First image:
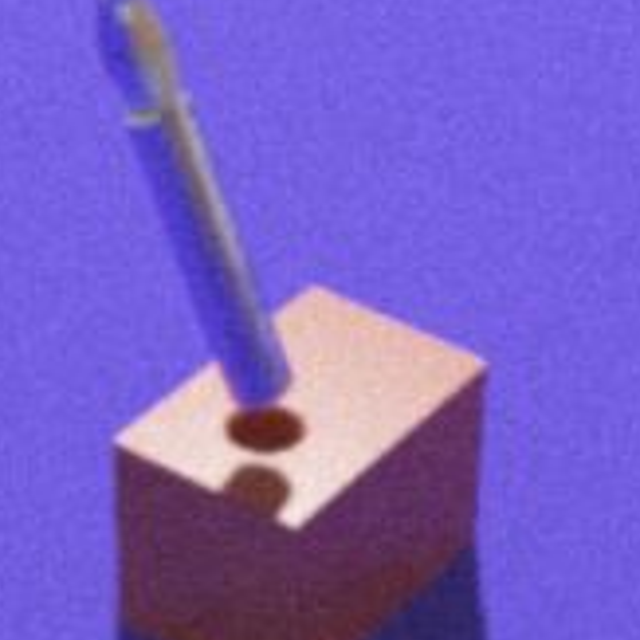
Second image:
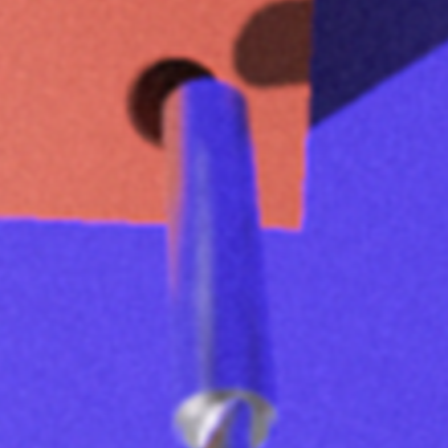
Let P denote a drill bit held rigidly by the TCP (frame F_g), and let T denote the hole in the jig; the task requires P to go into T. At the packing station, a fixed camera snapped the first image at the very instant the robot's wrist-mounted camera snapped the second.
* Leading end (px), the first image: x=264, y=394
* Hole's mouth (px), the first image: x=265, y=428
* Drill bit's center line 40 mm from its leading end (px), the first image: x=135, y=51
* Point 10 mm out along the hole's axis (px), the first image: x=266, y=351
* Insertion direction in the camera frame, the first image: [-0.03, 0.84, 0.55]
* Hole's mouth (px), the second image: x=177, y=102
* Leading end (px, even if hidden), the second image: x=206, y=108
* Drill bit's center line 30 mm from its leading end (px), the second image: x=223, y=384
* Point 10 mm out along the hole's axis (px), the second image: x=171, y=140
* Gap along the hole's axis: 6.7 mm
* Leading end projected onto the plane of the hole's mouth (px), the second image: x=209, y=84
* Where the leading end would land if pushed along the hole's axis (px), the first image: x=263, y=447
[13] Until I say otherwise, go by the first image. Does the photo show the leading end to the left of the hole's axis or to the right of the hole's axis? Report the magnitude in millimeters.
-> Left, 0.1 mm
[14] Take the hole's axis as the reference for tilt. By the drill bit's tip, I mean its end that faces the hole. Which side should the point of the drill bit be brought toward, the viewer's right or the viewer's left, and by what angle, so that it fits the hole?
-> The viewer's left, 19.4°
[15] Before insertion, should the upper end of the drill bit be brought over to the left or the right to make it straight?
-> right
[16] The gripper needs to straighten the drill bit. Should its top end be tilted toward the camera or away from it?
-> toward
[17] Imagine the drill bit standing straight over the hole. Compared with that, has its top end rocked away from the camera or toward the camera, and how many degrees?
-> Away from the camera, 8.8 degrees.
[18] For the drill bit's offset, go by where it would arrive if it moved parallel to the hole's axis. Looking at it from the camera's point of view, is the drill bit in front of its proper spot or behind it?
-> front
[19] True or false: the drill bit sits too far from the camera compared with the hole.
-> False
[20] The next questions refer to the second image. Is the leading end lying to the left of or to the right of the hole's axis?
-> Right
